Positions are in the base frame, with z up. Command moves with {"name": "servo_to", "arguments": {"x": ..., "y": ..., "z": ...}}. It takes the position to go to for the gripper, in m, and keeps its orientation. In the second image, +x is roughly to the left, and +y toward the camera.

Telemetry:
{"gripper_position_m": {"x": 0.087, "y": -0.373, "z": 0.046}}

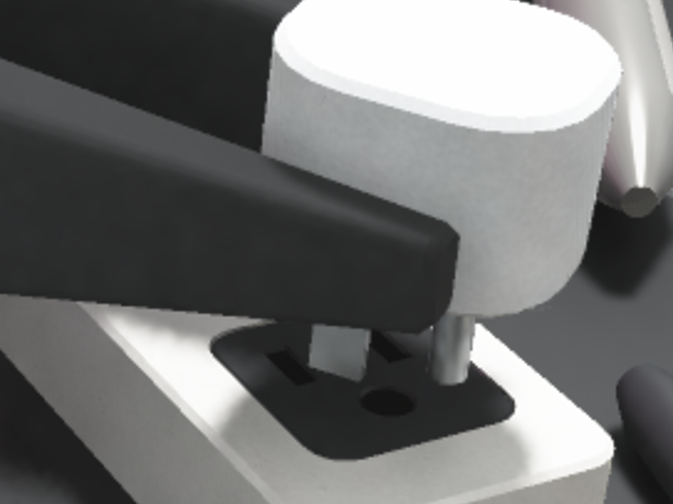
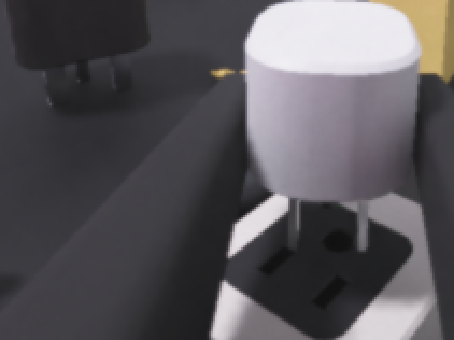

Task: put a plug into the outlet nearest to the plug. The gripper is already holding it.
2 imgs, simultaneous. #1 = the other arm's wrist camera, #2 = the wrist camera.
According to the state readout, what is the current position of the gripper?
{"x": 0.087, "y": -0.373, "z": 0.046}
